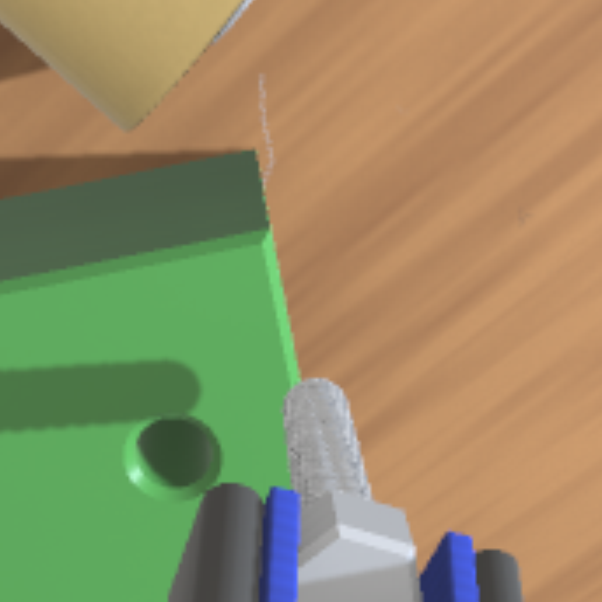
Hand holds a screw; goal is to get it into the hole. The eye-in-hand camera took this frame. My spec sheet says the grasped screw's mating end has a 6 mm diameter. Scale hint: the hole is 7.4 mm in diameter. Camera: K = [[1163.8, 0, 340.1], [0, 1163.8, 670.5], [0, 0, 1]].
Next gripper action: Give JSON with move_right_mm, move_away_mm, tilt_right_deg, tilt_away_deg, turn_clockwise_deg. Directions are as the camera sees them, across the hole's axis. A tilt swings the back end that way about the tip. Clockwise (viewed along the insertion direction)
{"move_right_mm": -13.4, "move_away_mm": 7.2, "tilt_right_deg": 0, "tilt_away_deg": 0, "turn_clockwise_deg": 0}

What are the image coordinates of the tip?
[314, 408]

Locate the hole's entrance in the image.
[173, 458]

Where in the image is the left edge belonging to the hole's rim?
[134, 460]

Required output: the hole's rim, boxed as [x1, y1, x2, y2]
[134, 422, 211, 492]

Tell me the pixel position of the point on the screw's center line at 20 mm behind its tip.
[335, 513]

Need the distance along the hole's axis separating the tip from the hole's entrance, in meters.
0.007

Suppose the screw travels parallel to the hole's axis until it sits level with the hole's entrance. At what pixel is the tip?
[309, 380]
